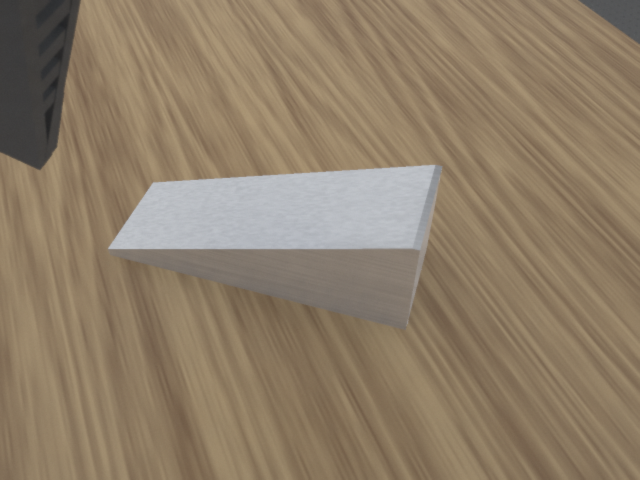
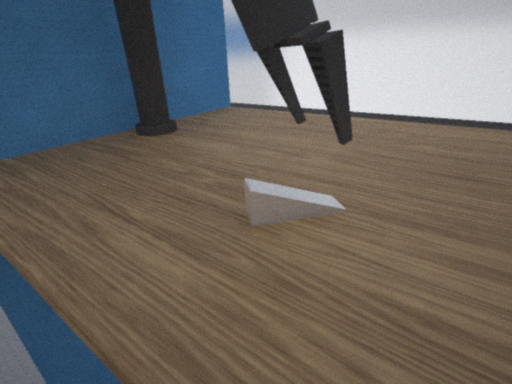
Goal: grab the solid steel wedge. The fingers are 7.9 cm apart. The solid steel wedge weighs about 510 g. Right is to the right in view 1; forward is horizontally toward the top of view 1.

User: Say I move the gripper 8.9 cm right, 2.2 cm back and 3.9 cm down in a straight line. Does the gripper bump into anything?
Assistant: No
